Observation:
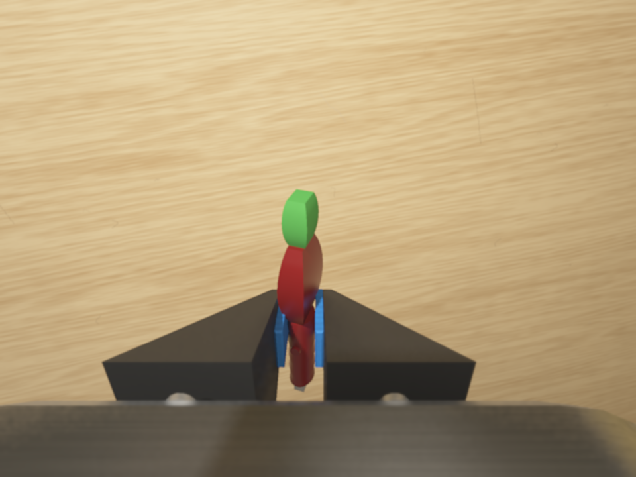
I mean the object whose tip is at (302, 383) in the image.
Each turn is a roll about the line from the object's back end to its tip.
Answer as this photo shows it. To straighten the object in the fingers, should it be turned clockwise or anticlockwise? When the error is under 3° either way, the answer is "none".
anticlockwise
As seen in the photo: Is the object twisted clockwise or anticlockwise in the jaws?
clockwise
